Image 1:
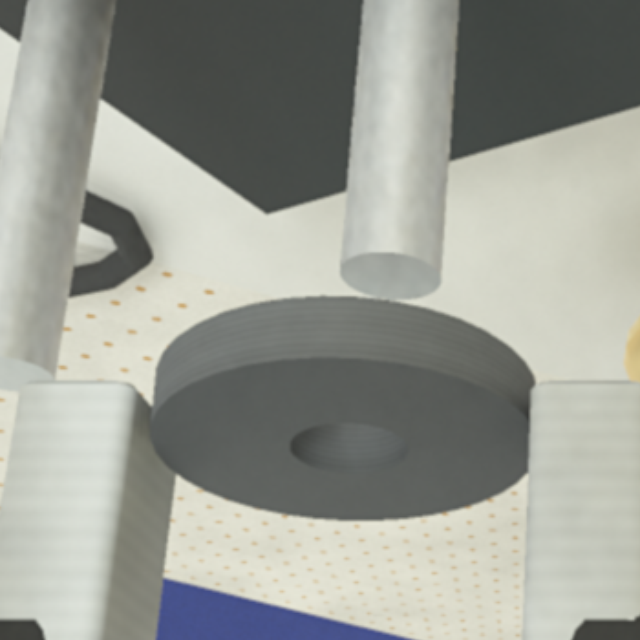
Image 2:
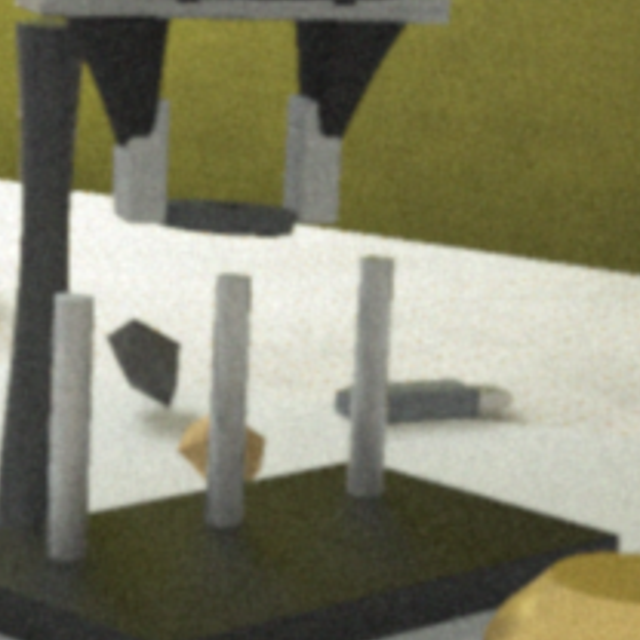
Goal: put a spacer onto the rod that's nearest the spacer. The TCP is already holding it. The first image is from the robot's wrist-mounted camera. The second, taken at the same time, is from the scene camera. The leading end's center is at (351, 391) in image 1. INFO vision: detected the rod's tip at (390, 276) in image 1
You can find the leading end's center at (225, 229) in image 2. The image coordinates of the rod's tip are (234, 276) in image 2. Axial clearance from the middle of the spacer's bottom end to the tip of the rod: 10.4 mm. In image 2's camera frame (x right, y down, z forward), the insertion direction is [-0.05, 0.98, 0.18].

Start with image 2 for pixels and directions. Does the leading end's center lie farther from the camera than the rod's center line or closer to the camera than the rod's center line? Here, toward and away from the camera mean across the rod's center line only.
closer

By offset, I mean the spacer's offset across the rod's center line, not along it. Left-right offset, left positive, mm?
2.3 mm

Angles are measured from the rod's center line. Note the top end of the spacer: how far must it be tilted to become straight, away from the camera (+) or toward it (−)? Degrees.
-4°

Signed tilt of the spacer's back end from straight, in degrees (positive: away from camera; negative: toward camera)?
+4°
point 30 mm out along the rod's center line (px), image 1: (364, 626)
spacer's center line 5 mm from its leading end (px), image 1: (349, 446)
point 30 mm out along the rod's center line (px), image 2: (239, 140)
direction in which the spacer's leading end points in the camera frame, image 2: [-0.08, 0.99, 0.11]
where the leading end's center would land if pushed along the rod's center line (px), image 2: (223, 276)
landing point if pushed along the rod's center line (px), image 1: (361, 277)

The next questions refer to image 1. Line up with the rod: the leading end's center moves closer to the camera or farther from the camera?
closer

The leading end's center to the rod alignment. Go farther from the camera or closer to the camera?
closer
